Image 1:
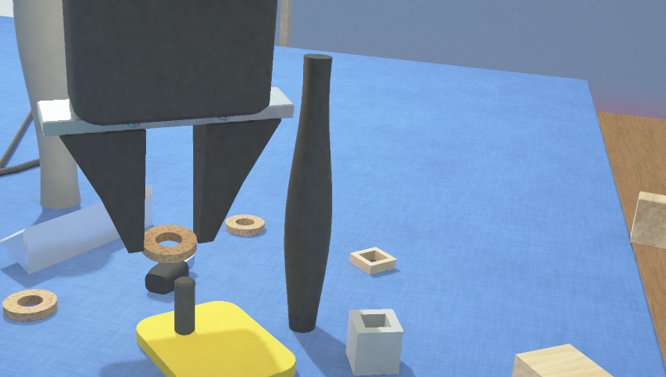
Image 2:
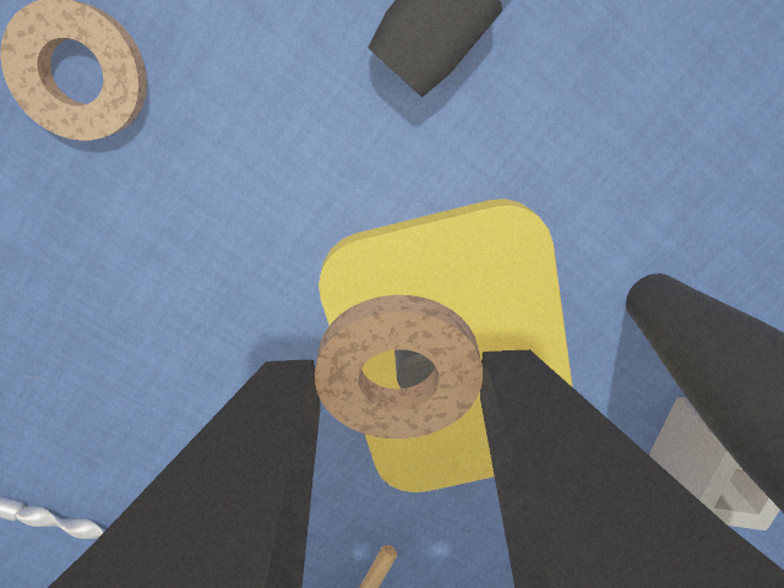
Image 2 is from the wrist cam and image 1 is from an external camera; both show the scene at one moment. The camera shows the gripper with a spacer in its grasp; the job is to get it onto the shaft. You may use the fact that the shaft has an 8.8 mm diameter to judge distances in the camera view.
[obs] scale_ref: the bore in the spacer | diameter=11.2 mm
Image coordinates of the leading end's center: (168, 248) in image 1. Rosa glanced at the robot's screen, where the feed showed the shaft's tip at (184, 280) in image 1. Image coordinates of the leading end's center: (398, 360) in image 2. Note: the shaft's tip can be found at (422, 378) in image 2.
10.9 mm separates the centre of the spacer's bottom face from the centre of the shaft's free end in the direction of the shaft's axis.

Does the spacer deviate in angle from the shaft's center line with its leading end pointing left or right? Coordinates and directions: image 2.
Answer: right
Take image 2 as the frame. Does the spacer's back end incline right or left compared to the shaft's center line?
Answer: left
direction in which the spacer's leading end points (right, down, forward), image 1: [-0.11, 0.87, 0.48]
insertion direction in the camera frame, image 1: [-0.07, 0.94, 0.33]
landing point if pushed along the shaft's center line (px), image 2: (395, 326)
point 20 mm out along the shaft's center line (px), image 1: (184, 236)
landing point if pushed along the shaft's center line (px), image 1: (169, 271)
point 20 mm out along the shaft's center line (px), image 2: (435, 456)
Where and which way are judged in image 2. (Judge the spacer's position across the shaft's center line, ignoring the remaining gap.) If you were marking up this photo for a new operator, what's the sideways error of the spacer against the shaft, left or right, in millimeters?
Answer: Left, 3 mm
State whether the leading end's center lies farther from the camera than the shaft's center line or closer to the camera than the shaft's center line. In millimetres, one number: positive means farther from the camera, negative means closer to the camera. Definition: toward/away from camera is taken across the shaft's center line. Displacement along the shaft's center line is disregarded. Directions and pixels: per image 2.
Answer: -11
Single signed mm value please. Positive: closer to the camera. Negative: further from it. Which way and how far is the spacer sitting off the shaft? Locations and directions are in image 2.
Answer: 11
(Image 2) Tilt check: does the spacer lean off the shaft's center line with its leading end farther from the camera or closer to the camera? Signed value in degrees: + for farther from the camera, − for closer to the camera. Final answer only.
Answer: -10
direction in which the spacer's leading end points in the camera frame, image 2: [-0.02, -0.55, 0.84]
